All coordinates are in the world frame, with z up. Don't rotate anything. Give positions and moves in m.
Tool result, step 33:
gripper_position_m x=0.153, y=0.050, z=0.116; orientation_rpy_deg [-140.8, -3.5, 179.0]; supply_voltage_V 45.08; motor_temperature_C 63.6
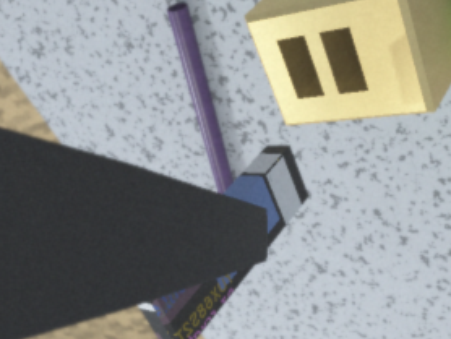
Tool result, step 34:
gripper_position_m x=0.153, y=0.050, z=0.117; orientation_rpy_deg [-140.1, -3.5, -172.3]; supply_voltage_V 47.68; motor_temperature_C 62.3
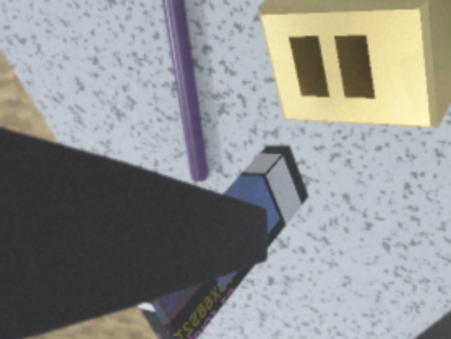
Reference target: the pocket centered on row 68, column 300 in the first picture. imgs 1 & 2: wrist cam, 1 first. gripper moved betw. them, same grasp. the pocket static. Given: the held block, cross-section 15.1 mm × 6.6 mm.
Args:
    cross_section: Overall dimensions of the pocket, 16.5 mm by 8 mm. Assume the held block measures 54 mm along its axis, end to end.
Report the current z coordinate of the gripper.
0.117 m
